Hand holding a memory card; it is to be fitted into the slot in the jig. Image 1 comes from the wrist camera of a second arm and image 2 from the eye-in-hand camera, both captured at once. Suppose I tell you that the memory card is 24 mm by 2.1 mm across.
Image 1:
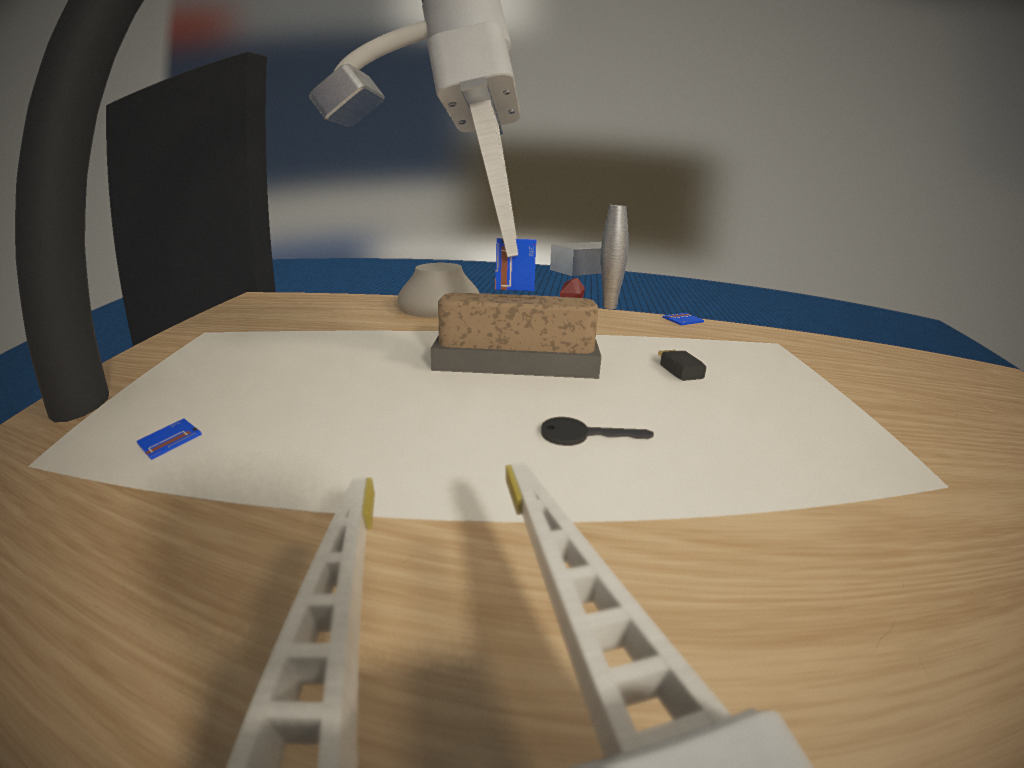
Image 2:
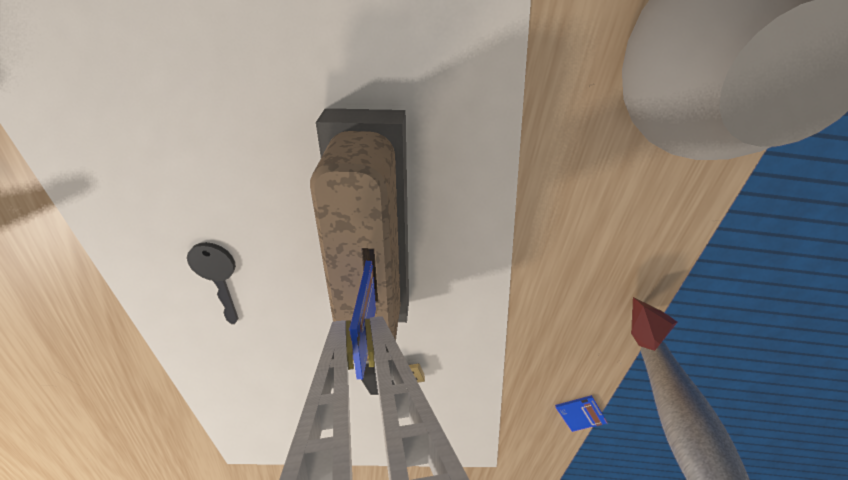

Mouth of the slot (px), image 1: (513, 296)
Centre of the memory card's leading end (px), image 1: (514, 290)
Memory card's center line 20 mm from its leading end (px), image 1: (515, 258)
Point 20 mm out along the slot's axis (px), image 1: (514, 265)
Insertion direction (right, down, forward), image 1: [-0.03, 0.91, 0.42]
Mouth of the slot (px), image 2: (370, 276)
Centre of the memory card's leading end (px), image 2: (371, 285)
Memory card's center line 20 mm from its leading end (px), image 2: (362, 326)
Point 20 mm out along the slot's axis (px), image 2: (361, 315)
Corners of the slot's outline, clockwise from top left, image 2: (361, 248), (374, 249), (378, 302), (367, 301)
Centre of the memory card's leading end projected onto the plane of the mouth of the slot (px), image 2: (372, 278)
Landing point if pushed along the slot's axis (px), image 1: (514, 296)
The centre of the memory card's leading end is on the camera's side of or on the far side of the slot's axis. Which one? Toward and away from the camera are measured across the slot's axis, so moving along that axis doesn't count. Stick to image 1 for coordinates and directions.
Far side
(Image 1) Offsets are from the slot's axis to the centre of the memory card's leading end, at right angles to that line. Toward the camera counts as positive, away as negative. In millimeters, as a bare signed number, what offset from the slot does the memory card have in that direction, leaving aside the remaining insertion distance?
-0.8
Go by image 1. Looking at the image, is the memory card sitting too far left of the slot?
No
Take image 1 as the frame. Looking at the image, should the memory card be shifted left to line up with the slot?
Yes
